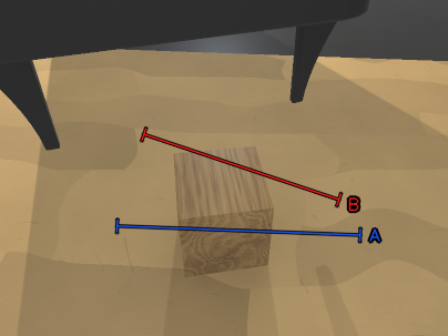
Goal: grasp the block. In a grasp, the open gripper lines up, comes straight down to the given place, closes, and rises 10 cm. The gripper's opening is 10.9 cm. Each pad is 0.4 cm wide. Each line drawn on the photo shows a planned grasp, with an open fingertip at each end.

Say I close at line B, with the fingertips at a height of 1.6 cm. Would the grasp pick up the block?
No
